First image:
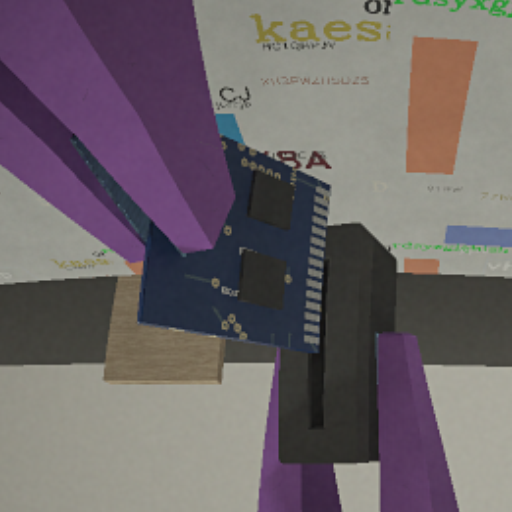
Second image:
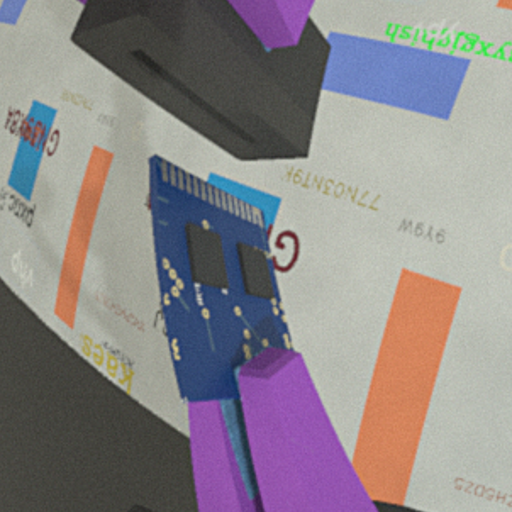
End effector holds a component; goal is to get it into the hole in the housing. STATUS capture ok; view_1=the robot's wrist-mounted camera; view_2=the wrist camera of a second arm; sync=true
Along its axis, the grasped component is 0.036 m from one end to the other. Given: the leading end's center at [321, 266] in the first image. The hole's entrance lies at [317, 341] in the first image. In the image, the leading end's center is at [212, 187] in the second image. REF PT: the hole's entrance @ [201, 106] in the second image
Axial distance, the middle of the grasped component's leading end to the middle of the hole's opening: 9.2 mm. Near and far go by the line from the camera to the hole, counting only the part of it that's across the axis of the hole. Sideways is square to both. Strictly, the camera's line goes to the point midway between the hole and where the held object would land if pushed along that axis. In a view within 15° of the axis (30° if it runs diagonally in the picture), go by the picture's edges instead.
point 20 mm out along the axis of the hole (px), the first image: [267, 321]
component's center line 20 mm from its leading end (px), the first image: [235, 238]
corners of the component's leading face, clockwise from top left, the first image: [326, 187], [331, 185], [319, 352], [313, 353]
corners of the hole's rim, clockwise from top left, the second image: [127, 55], [140, 51], [260, 145], [248, 146]
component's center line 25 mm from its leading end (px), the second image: [235, 329]
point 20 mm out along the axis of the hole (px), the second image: [173, 232]
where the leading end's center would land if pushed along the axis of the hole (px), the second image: [222, 137]
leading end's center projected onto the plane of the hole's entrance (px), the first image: [340, 279]

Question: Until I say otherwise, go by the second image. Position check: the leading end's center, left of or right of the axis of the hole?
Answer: right

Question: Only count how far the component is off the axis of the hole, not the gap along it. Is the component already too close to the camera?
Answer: No

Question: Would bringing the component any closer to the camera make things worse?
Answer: No

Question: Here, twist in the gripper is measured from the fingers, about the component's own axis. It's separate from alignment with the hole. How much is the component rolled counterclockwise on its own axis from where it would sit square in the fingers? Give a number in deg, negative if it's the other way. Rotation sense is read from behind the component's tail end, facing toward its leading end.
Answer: 0

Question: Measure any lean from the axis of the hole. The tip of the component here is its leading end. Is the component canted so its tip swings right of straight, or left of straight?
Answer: Left

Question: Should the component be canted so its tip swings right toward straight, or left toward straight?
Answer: Right

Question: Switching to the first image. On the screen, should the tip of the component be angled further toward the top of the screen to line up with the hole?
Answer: No

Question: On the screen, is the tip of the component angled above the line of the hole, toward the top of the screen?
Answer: Yes
